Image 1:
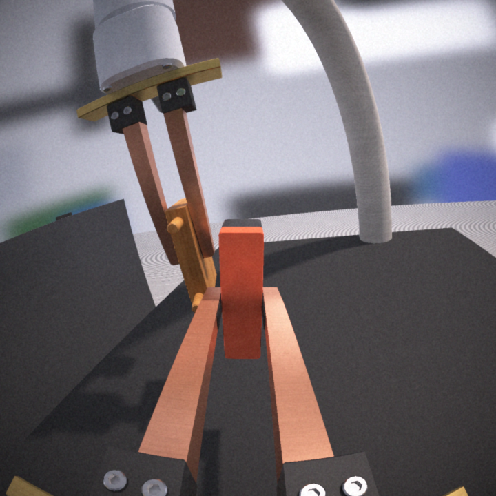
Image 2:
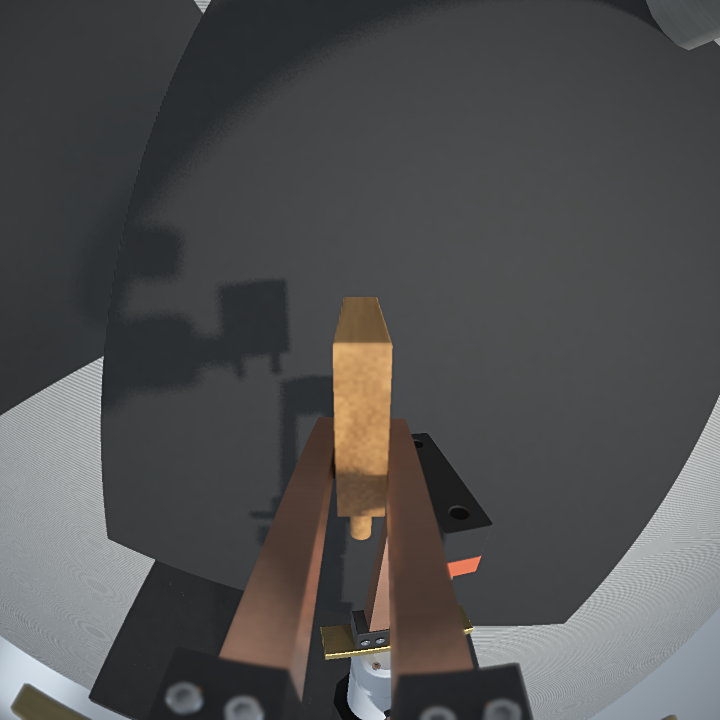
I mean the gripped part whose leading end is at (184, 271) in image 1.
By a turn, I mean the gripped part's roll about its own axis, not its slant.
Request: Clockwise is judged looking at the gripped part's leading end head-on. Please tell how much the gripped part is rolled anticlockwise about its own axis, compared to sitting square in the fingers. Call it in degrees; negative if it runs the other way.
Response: -2

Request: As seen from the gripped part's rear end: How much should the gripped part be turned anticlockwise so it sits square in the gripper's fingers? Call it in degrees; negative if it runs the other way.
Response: -2
